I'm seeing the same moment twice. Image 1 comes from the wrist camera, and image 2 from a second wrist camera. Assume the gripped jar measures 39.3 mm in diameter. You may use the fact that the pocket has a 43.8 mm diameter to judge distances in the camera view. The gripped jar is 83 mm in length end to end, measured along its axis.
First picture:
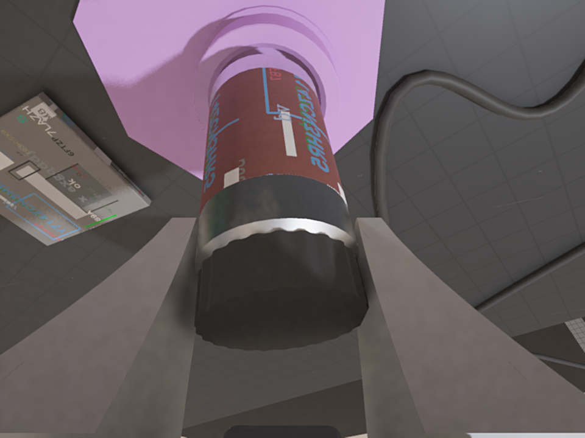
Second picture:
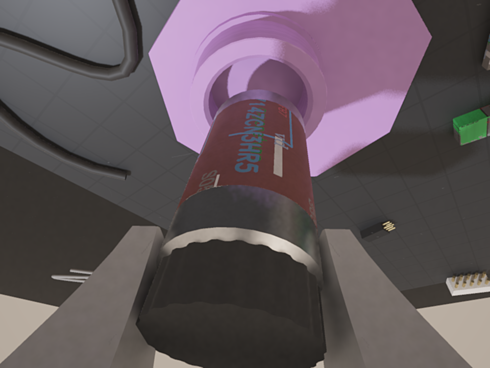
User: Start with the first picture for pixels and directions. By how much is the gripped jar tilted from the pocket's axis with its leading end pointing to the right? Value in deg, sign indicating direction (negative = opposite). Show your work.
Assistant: Leading end at (264, 104)
50 mm back along its center line: (273, 206)
If it were straight, that would be at (252, 187)
The difference has a component of 23.9 px to the right
At about 3.71 px/mm, that's 23.9 / 3.71 = 6.4 mm
Its tail end leans asin(6.4 / 50) = 7° that way, so its leading end points to the left
Answer: -7
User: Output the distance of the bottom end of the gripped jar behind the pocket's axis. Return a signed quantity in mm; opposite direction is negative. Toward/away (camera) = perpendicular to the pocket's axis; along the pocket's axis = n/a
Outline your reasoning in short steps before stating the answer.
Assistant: The first picture: leading end at (264, 104), pocket at (267, 107)
The second picture: leading end at (258, 132), pocket at (257, 109)
Let g be the gap along the axis, d the offset away from the first picture's camera, and s the offset to the right in the first picture
s ≈ -1.2 mm
In the first picture it looks -0.9 mm out along the axis: 0.42 g + 0.91 d + 0.01 s = -0.9
In the second picture it looks 9.5 mm out along the axis: 0.57 g - 0.79 d - 0.23 s = 9.5
Solving: g = 9.0 mm, d = -5.2 mm
Answer: -5.2
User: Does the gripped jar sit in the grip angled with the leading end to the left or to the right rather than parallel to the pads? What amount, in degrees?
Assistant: 6° left
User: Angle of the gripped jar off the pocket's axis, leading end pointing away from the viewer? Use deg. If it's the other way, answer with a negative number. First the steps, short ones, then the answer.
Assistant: Leading end at (264, 104)
50 mm back along its center line: (273, 206)
If it were straight, that would be at (252, 187)
The difference has a component of 18.3 px away from the viewer
At about 2.83 px/mm, that's 18.3 / 2.83 = 6.5 mm
Its tail end leans asin(6.5 / 50) = 7° that way, so its leading end points toward the viewer
Answer: -7
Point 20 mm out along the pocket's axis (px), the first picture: (264, 131)
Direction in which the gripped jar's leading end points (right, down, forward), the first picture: [-0.10, -0.79, 0.61]
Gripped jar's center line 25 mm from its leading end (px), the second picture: (253, 167)
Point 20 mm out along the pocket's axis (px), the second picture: (259, 139)
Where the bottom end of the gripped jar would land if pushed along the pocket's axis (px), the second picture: (257, 119)
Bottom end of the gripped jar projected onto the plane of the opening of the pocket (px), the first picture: (266, 94)
